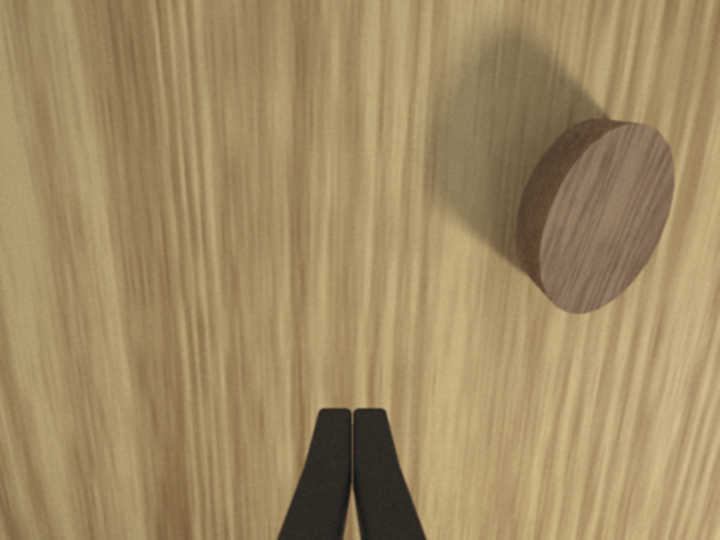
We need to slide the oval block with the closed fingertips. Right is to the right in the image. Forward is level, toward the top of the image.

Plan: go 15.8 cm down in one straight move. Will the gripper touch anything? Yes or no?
No
